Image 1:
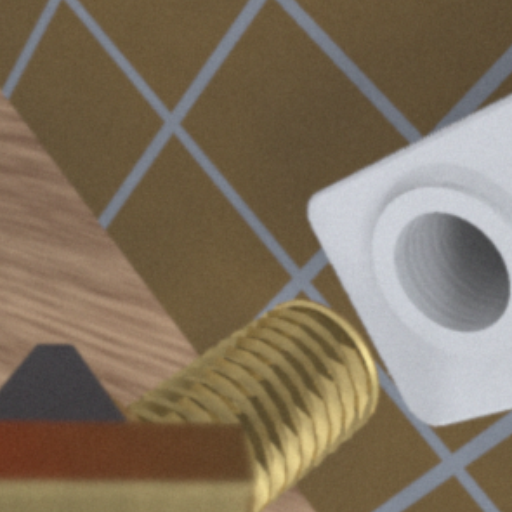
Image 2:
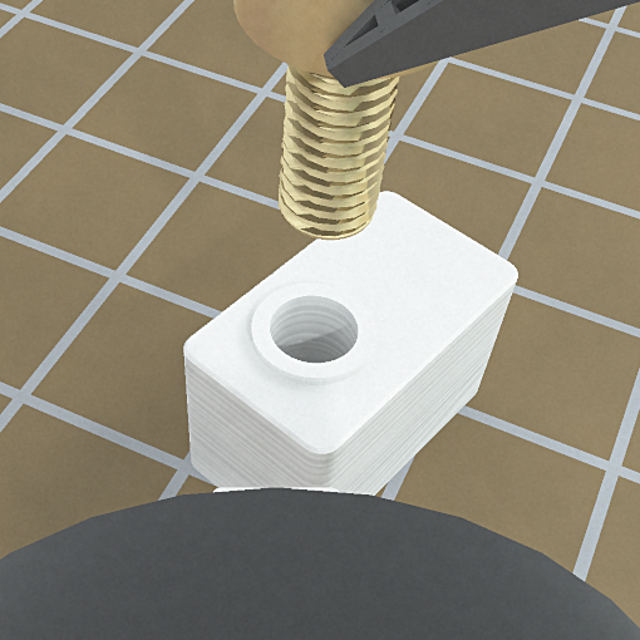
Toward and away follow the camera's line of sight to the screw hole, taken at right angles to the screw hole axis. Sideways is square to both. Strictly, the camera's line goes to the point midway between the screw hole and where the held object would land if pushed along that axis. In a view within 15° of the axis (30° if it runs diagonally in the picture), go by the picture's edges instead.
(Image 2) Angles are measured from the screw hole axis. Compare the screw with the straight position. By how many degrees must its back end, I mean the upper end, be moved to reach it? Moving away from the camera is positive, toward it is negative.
+2°
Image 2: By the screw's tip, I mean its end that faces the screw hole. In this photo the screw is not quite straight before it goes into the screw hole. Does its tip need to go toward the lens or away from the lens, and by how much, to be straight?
Toward the lens, 2°
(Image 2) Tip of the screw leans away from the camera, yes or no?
Yes
